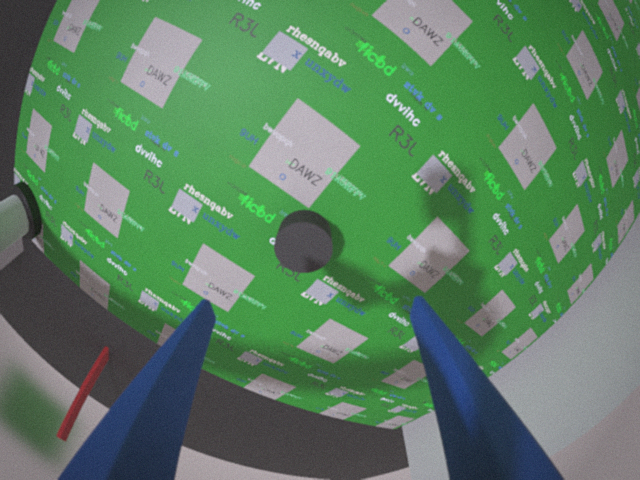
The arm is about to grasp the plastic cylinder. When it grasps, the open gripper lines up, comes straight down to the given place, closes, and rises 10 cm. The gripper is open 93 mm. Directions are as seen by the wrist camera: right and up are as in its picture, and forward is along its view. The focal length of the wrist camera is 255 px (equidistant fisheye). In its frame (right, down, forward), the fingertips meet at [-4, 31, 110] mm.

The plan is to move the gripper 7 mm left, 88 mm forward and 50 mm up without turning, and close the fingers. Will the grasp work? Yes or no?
No

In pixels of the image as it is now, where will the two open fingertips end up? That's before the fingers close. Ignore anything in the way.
[248, 218] and [365, 215]

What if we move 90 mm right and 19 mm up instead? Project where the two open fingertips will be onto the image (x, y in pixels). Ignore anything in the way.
[407, 269] and [544, 259]

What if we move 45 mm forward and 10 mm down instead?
[241, 306] and [387, 304]

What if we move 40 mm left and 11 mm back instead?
[135, 306] and [325, 316]

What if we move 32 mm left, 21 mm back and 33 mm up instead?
[129, 239] and [350, 233]
